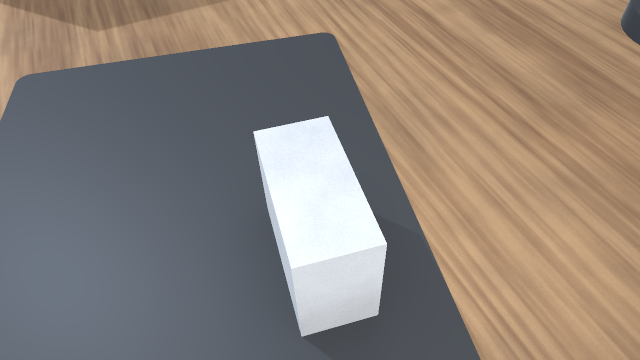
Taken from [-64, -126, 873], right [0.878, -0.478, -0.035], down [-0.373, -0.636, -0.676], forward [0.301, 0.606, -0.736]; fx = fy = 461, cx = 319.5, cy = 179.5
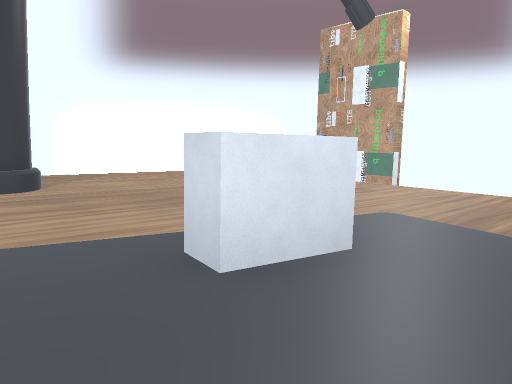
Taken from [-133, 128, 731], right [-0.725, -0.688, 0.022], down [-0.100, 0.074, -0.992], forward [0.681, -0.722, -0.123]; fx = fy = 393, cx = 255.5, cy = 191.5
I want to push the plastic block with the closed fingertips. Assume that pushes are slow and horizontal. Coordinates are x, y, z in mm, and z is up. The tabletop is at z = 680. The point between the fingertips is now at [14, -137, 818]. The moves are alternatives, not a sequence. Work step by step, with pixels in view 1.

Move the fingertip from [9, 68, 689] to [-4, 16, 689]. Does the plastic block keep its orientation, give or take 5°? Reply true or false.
Center of mass: [315, 222]
Path: [282, 135] to [303, 202]
The line of the push goes through the center of mass.
That leaves almost no lever to turn it.
Answer: true

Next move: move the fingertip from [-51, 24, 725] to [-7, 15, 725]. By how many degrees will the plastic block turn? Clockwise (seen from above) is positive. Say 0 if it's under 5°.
Center of mass: [315, 222]
Path: [196, 179] to [293, 156]
Looking along the push, its line passes 27 mm left of the center of mass.
Pushing on the left turns it clockwise.
Answer: 31

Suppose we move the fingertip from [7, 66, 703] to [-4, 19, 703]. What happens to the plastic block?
Center of mass: [315, 222]
Path: [278, 120] to [299, 180]
The line of the push goes through the center of mass.
That leaves almost no lever to turn it.
Answer: It slides along with almost no turn.
